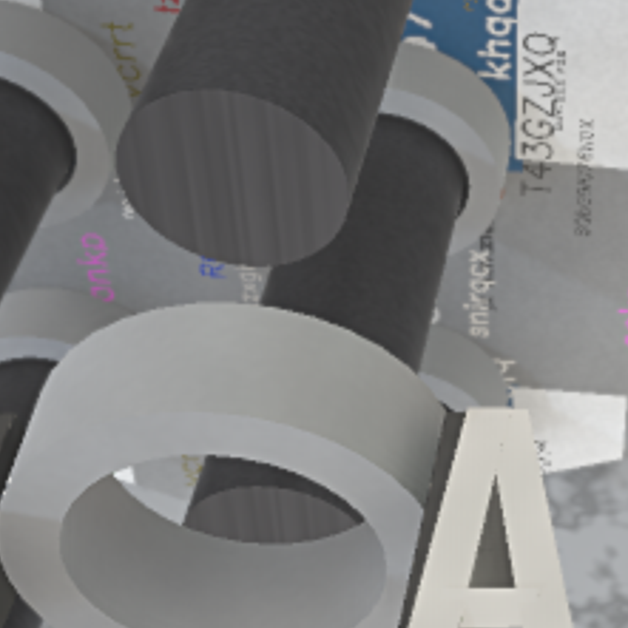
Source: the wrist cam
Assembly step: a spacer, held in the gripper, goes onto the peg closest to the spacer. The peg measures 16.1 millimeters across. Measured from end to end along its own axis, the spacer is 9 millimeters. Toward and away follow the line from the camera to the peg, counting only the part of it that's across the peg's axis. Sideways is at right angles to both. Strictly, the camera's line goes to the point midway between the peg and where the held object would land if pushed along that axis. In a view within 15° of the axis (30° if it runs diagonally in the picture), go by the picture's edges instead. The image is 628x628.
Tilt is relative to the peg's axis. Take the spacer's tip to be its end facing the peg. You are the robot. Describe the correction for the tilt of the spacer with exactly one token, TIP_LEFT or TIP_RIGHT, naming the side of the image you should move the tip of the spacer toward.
TIP_RIGHT
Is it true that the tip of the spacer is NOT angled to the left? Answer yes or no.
no
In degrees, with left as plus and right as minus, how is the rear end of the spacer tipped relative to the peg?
-3°
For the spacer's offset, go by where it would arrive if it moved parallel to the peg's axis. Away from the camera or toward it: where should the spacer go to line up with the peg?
Away from it
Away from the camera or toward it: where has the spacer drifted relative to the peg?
Toward it
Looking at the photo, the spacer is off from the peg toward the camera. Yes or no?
Yes
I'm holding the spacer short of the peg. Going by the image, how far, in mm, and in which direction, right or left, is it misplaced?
6.7 mm, right
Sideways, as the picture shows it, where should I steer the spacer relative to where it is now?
Further left
